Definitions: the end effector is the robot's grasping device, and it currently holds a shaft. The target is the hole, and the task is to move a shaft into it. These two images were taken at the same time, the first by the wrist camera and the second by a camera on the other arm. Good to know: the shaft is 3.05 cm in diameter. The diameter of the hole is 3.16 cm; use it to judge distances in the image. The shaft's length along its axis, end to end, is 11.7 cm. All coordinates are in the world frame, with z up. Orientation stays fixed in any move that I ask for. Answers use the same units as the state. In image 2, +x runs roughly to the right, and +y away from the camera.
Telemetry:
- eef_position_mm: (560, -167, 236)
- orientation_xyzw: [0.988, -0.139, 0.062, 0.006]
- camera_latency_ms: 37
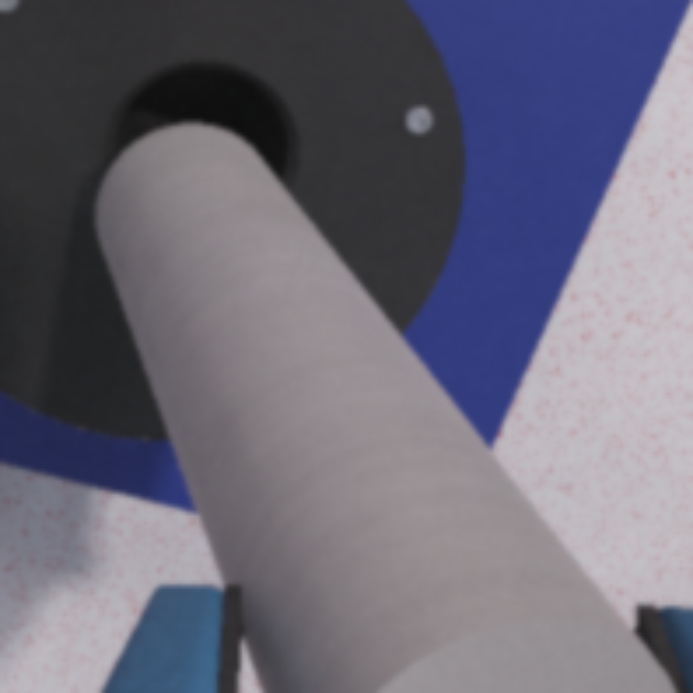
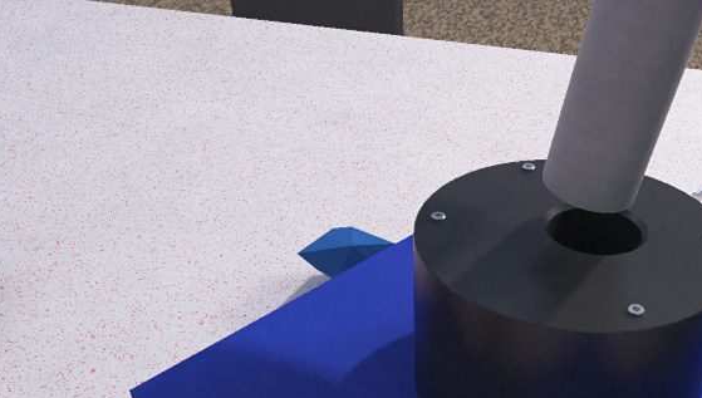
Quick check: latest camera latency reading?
37 ms
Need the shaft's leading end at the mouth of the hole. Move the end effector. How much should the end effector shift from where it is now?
(5, 2, -16)
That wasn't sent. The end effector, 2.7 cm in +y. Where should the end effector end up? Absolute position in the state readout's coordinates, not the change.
(560, -140, 236)
